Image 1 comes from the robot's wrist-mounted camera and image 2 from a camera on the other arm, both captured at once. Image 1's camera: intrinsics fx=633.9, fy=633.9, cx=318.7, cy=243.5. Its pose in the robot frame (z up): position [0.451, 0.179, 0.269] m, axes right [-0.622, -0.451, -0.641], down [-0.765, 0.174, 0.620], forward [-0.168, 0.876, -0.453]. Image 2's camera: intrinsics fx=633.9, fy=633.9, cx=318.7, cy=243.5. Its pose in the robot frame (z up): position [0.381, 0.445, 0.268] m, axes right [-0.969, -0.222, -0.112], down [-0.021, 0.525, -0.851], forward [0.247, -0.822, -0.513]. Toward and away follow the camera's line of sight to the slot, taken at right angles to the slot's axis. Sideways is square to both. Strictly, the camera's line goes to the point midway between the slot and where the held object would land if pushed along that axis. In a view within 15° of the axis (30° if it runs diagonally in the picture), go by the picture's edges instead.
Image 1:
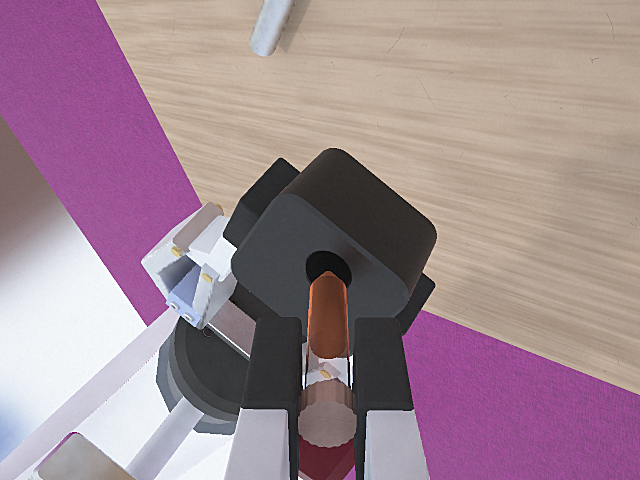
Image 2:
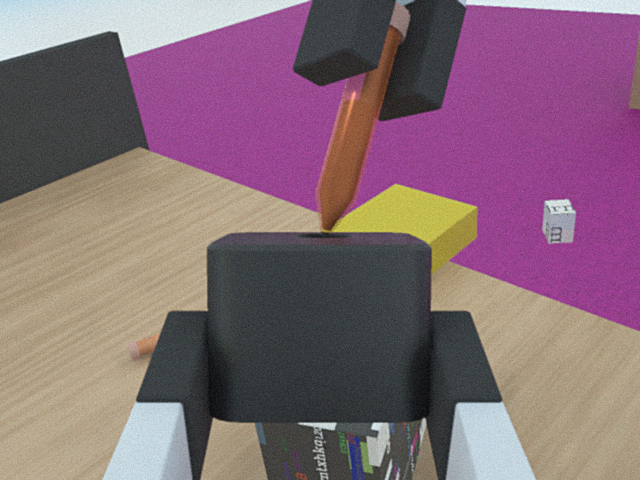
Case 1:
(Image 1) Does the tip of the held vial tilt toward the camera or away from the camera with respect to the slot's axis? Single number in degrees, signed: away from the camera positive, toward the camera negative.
13
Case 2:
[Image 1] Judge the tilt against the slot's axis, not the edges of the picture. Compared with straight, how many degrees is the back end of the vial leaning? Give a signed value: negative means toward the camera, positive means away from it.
-13°
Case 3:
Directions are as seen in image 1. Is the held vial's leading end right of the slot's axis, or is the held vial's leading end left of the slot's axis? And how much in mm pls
0 mm
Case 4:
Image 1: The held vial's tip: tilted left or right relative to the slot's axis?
left
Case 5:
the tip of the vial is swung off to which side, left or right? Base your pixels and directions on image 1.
left
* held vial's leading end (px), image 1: (328, 274)
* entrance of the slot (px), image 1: (327, 273)
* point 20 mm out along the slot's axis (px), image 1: (297, 315)
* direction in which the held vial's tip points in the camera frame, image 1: [0.02, -0.46, 0.89]
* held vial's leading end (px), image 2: (325, 233)
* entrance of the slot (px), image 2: (323, 235)
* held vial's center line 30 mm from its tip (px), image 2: (359, 110)
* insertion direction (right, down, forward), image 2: [0.00, 1.00, 0.09]
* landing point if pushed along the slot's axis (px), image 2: (325, 235)
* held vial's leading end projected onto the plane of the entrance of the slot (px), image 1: (329, 273)
